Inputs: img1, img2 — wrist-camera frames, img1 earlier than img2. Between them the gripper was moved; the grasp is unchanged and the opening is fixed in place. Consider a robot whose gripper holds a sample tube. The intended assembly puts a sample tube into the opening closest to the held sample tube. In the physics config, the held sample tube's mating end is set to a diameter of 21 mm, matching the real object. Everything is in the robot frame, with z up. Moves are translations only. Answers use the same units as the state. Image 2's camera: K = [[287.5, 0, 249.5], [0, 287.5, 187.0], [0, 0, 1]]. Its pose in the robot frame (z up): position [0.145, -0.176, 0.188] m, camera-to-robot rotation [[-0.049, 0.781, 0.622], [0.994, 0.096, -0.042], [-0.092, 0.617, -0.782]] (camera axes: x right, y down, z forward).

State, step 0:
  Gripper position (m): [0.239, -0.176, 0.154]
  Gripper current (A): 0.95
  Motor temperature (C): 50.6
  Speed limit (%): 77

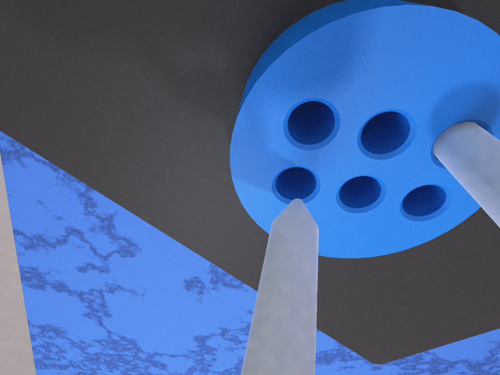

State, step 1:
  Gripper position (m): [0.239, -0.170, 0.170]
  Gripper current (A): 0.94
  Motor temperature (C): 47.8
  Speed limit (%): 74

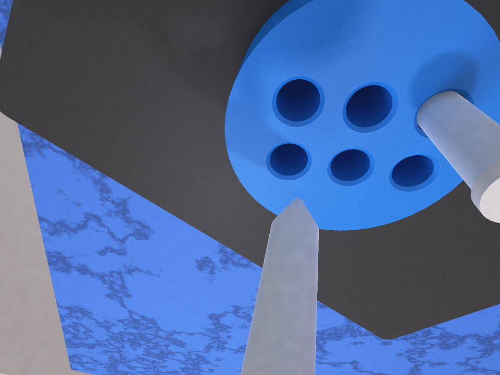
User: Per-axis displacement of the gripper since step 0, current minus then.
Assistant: [0.000, 0.006, 0.016]
